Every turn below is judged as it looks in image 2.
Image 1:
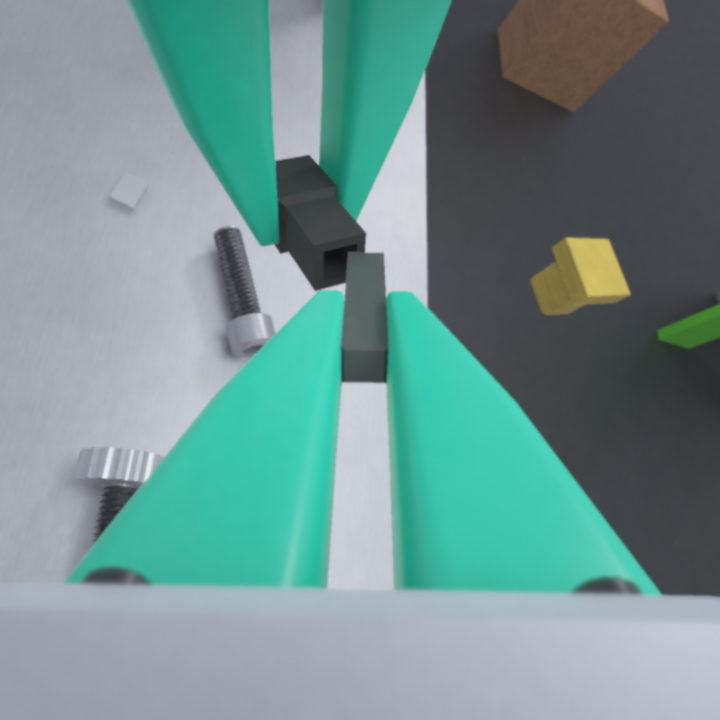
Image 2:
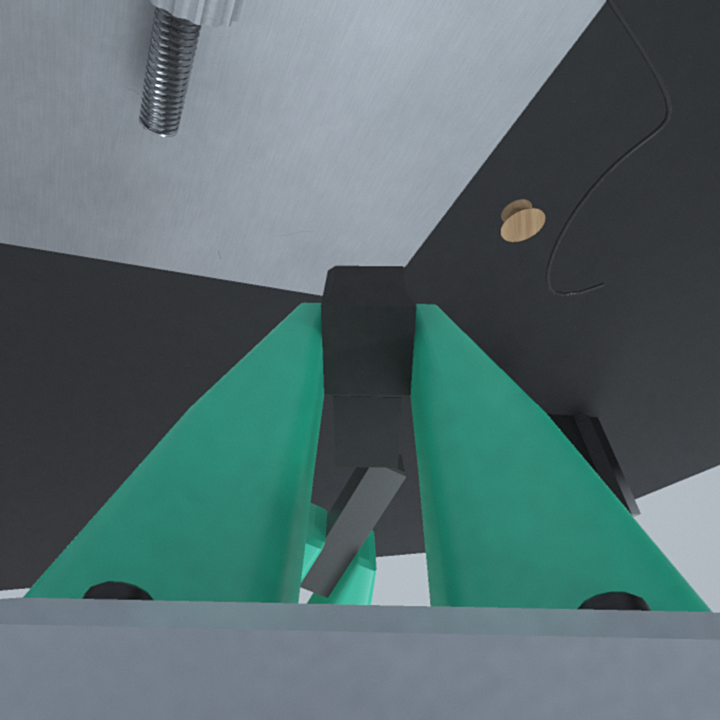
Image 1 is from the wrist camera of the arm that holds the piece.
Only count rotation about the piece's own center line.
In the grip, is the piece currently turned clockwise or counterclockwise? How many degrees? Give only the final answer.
0°
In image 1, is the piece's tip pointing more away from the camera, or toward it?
away
